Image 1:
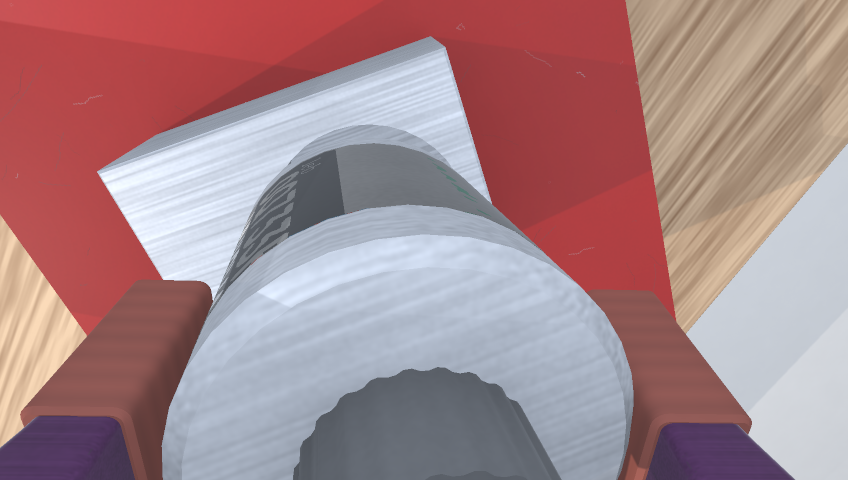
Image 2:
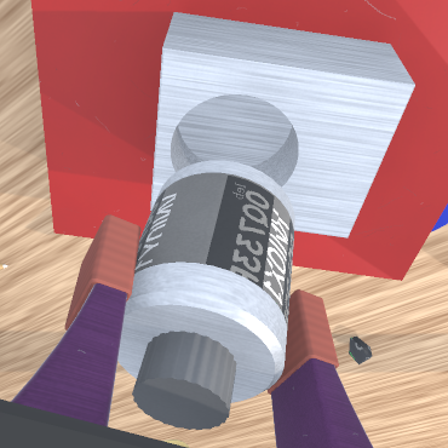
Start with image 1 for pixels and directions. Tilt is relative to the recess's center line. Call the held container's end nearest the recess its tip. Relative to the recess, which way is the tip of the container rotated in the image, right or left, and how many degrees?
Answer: Left, 5 degrees

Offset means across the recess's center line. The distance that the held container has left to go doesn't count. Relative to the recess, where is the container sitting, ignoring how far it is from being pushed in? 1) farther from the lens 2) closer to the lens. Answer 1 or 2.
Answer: 2

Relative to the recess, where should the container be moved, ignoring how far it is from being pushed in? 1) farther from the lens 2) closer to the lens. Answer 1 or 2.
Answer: 1

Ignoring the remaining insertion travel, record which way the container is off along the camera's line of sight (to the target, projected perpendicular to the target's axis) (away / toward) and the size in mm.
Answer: Toward, 4.8 mm

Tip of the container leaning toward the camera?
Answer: No

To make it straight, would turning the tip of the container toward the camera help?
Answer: Yes

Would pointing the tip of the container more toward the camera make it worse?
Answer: No
